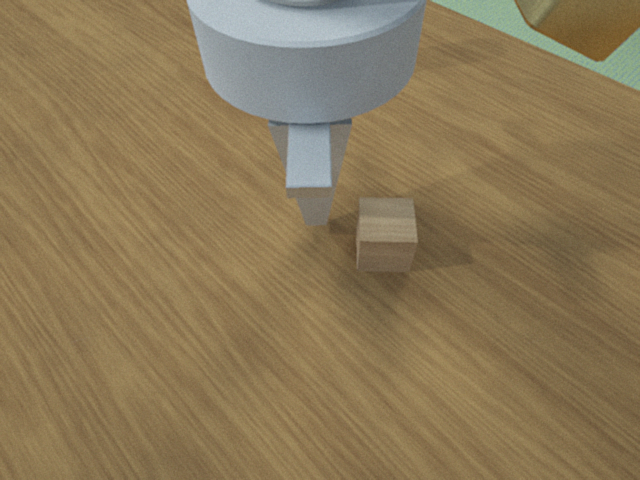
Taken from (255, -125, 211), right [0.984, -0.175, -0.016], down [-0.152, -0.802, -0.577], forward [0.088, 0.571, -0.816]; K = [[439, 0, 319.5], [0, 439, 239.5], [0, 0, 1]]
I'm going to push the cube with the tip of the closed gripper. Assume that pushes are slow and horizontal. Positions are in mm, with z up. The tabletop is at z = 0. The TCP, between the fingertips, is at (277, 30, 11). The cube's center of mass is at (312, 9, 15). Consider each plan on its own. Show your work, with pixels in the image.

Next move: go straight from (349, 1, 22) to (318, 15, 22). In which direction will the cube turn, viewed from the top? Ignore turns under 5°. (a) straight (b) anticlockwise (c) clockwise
Center of mass: (384, 235)
Path: (458, 227) to (395, 216)
Looking along the push, its line passes 8 mm right of the center of mass.
Pushing on the right turns it counterclockwise.
Answer: b

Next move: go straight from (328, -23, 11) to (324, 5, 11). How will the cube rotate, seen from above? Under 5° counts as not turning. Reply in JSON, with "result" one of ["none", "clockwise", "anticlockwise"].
Center of mass: (384, 235)
Path: (430, 283) to (406, 240)
Looking along the push, its line passes 11 mm right of the center of mass.
Pushing on the right turns it counterclockwise.
Answer: {"result": "anticlockwise"}

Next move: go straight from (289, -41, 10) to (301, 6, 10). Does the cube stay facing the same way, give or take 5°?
Center of mass: (384, 235)
Path: (366, 328) to (366, 246)
Looking along the push, its line passes 10 mm left of the center of mass.
Pushing on the left turns it clockwise.
Answer: No.

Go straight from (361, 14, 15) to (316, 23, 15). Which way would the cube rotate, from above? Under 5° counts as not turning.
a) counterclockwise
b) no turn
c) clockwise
Center of mass: (384, 235)
Path: (466, 213) to (385, 213)
Looking along the push, its line passes 15 mm right of the center of mass.
Pushing on the right turns it counterclockwise.
Answer: a

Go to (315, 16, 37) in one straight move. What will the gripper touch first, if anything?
Path of the gripper's tip: (316, 218) to (392, 197)
Height above the table: 11 mm to 37 mm
After 20 mm, a finger hits the cube at (359, 209).
Answer: The cube
